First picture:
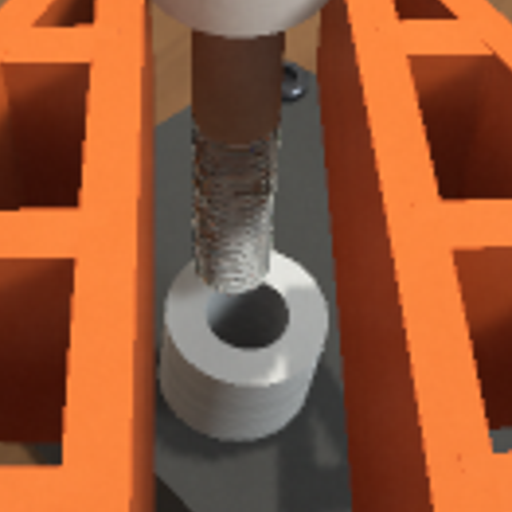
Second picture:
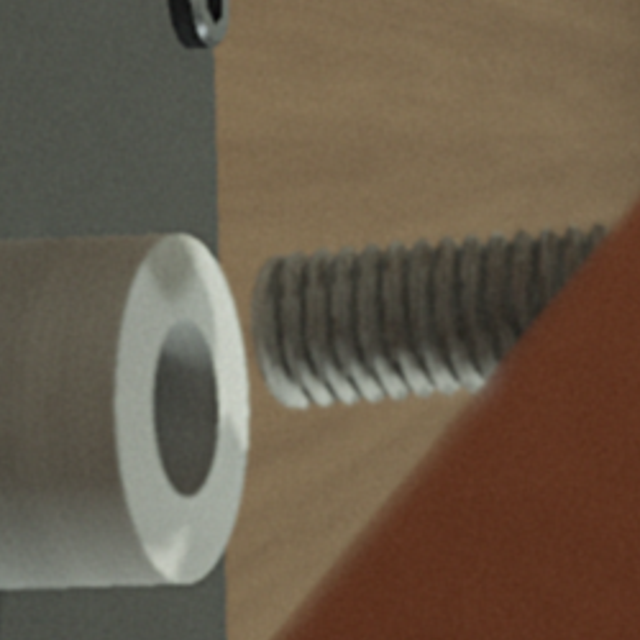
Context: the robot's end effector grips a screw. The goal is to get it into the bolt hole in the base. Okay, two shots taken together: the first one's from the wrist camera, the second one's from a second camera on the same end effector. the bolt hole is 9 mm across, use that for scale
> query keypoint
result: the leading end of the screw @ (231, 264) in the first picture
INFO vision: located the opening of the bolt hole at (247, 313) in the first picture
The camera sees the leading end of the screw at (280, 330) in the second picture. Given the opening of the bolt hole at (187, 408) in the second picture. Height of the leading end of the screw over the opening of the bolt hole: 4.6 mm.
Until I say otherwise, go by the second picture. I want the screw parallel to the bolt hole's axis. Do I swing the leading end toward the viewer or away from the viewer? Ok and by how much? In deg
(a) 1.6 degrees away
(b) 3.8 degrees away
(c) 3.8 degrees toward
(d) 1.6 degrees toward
c
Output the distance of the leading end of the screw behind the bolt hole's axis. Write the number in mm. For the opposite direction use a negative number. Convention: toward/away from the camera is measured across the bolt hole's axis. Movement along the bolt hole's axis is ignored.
0.7
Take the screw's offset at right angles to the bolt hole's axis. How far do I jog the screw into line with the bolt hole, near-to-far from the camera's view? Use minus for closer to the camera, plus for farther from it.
-0.7 mm
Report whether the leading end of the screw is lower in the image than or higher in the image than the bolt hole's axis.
Higher
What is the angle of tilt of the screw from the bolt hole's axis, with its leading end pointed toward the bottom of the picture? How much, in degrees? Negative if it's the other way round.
3.3
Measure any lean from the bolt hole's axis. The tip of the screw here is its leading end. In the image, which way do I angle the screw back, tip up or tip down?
Tip up
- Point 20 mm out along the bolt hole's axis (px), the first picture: (272, 201)
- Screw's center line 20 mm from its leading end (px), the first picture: (235, 143)
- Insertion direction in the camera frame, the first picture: [-0.06, 0.68, 0.73]
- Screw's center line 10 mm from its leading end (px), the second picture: (475, 313)
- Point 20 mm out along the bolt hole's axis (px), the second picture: (587, 395)
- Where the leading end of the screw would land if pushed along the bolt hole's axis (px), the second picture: (190, 333)
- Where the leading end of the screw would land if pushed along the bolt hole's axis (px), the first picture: (227, 287)
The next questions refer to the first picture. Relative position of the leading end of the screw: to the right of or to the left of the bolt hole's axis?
Left
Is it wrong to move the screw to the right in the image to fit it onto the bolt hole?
No
